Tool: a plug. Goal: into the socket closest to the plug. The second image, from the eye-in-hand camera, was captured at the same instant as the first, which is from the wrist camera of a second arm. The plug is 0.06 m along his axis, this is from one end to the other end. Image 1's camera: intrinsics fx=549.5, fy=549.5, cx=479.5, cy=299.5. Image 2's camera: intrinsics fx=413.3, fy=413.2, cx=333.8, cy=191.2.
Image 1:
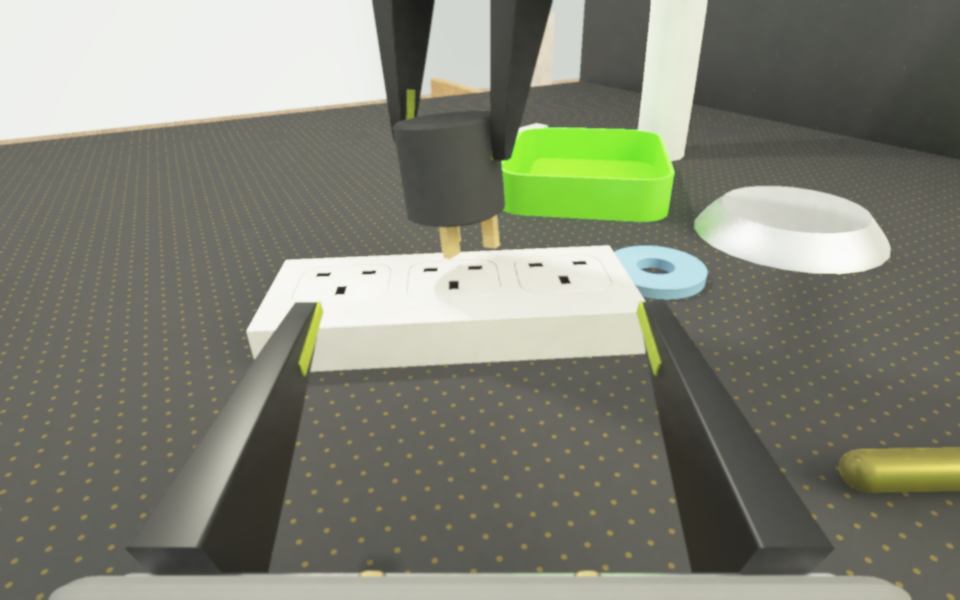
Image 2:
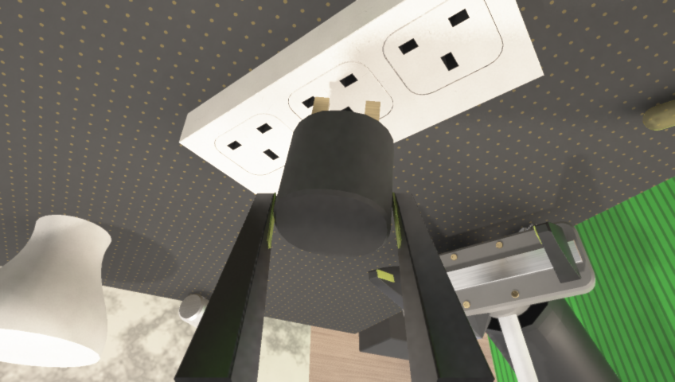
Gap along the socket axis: 13.2 mm
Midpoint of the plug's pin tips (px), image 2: [347, 118]
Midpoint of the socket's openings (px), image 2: [340, 104]
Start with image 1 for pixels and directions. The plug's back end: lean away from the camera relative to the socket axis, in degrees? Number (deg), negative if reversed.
5
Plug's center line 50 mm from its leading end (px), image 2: [334, 207]
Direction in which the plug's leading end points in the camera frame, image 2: [0.12, -0.78, 0.61]
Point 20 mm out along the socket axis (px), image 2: [340, 134]
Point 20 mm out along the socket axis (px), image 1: [451, 239]
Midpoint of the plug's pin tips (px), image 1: [461, 251]
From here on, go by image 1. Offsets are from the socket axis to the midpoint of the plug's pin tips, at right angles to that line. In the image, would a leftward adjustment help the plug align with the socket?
Yes
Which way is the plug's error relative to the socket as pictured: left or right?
Right
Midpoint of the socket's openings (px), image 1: [453, 277]
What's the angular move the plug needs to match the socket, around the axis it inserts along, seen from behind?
36 degrees counterclockwise
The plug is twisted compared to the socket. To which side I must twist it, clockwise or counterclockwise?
Counterclockwise
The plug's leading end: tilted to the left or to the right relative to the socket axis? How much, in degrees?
Right, 4°
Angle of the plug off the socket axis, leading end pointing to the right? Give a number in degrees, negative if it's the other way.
4
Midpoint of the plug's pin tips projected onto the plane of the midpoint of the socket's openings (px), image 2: [346, 98]
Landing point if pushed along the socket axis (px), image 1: [462, 276]
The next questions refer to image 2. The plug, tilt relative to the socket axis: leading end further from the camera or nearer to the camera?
Further
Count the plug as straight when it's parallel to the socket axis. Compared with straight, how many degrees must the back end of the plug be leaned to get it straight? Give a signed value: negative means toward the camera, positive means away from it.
+2°
